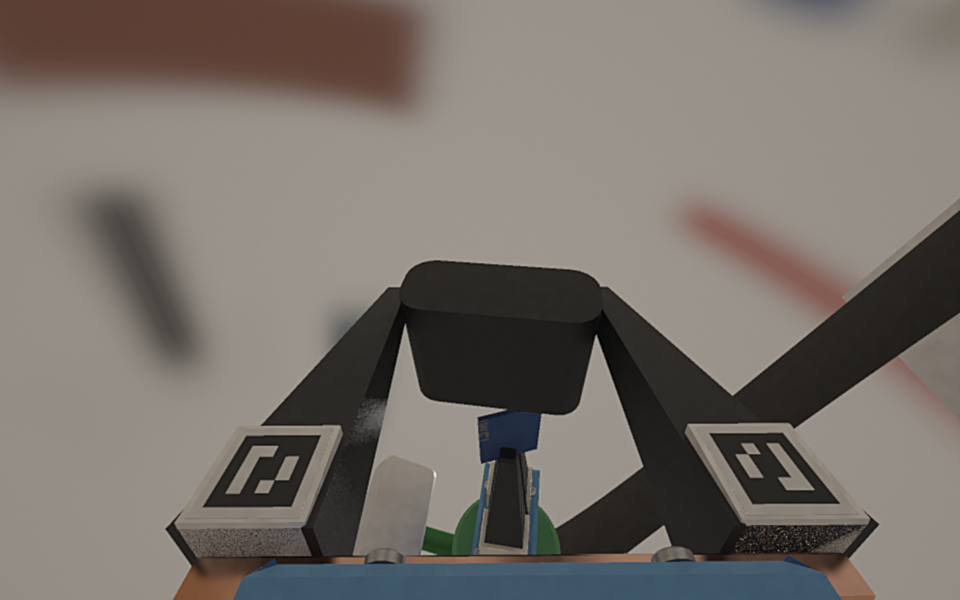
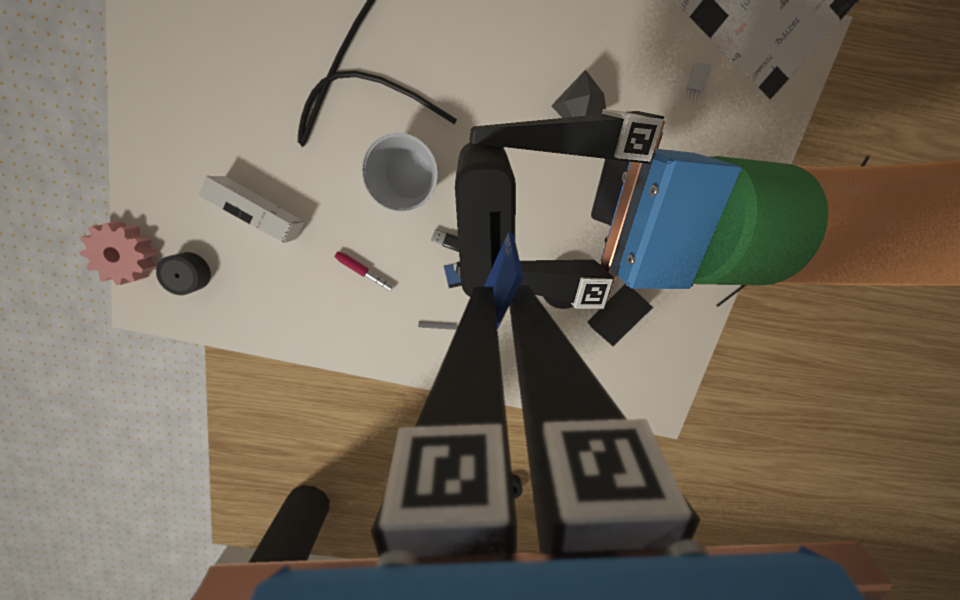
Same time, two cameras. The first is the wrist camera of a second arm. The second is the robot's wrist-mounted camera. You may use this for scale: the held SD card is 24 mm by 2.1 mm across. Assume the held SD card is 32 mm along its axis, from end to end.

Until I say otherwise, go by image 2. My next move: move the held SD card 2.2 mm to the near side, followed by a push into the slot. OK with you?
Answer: No. Turn the held SD card 23.2° counterclockwise, as seen from its back end. Then make that move, and slide it straight in.
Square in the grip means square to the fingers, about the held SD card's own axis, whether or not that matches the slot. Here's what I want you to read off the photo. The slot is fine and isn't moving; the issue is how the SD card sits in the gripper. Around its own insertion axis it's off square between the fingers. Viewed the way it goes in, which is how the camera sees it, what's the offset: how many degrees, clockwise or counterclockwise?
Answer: 23.2 degrees clockwise
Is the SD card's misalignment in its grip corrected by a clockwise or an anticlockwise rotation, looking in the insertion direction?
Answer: Anticlockwise
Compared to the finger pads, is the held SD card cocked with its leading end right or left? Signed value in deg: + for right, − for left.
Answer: 0.0
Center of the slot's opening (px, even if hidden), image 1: (504, 393)
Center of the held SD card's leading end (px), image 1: (510, 411)
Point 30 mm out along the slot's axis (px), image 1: (503, 438)
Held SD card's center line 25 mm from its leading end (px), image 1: (509, 446)
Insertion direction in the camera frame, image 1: [-0.03, -0.75, -0.67]
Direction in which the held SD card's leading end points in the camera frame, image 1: [-0.03, -0.75, -0.67]
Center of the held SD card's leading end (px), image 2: (497, 262)
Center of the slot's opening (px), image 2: (496, 244)
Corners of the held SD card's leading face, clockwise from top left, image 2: (508, 231), (513, 234), (487, 290), (482, 288)
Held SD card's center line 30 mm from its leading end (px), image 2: (502, 307)
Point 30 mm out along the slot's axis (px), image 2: (500, 283)
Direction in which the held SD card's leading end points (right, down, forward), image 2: [-0.02, -0.51, 0.86]
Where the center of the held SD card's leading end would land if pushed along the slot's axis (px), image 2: (496, 250)
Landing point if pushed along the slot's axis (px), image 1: (510, 394)
